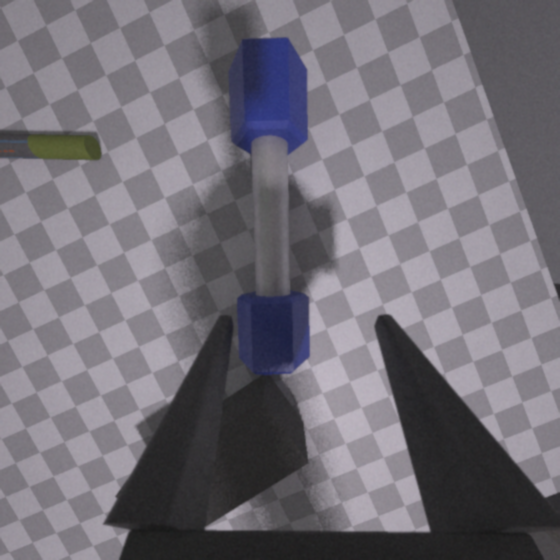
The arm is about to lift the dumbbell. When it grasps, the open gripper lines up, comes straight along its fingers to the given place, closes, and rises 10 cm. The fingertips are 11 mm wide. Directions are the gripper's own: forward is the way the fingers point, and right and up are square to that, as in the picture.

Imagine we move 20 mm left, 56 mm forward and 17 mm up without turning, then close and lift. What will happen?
The fingers miss it, and close on air.
